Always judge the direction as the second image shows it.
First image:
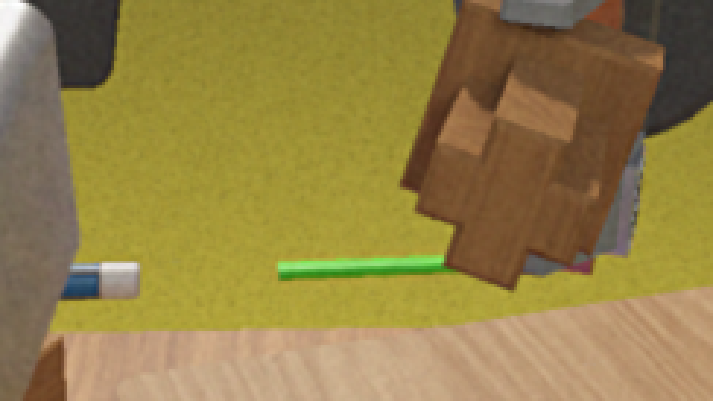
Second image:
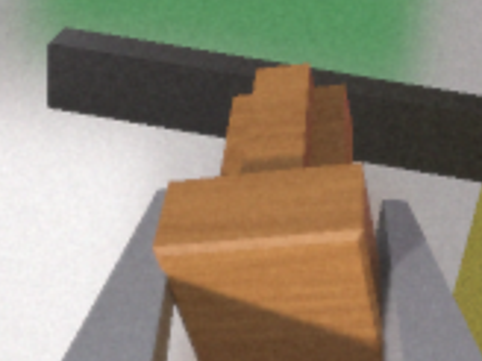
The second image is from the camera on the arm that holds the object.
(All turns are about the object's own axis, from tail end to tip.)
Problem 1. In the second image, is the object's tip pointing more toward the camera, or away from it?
away
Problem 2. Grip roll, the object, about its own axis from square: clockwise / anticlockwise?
anticlockwise
